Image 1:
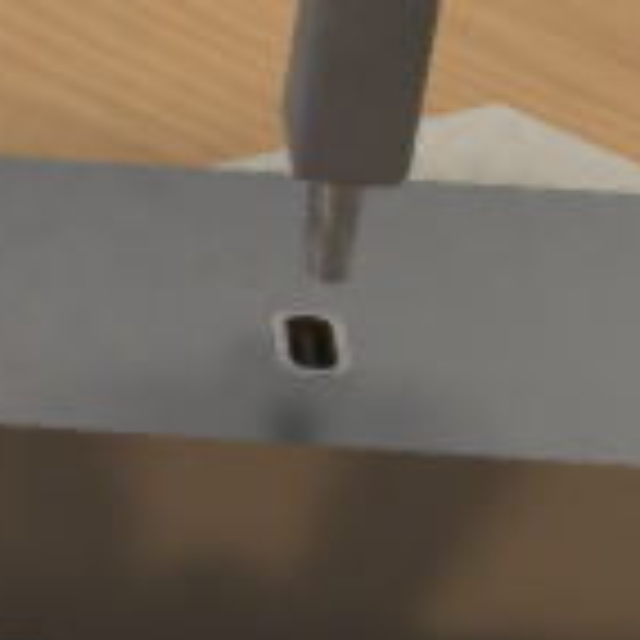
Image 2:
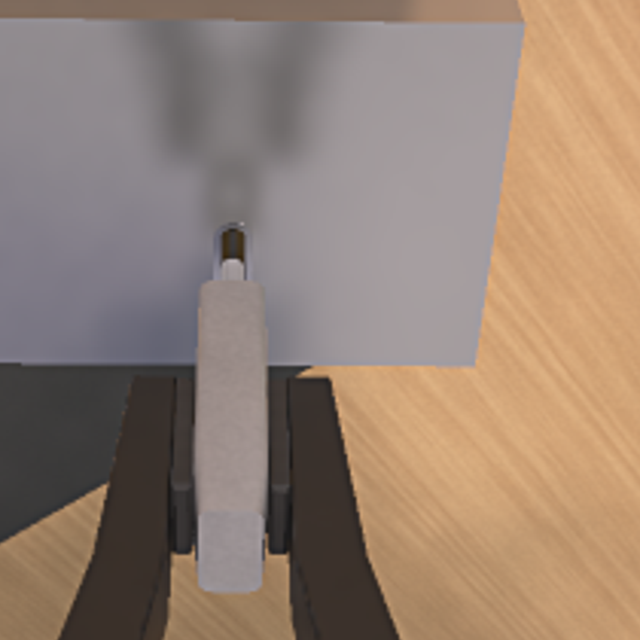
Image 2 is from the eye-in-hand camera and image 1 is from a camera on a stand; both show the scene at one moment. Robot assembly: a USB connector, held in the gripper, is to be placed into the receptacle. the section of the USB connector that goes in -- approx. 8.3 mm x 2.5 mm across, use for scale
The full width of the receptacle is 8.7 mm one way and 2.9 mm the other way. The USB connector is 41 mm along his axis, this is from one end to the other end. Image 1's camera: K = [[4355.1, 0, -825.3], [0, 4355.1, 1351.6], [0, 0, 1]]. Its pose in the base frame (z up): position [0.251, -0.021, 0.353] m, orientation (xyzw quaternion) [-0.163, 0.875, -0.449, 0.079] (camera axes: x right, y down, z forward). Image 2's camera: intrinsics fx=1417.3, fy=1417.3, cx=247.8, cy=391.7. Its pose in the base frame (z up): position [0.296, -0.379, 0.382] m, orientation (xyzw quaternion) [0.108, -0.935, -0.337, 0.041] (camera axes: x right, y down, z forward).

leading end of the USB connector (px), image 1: [324, 259]
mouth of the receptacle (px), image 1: [311, 343]
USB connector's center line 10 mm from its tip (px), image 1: [351, 101]
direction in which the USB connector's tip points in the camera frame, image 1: [-0.01, 0.81, 0.59]
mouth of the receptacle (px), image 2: [233, 259]
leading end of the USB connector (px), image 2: [232, 287]
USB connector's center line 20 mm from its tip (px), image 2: [231, 401]
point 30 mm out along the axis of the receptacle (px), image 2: [231, 429]
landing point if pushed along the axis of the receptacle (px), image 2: [232, 260]
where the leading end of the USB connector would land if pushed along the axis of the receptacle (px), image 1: [310, 343]
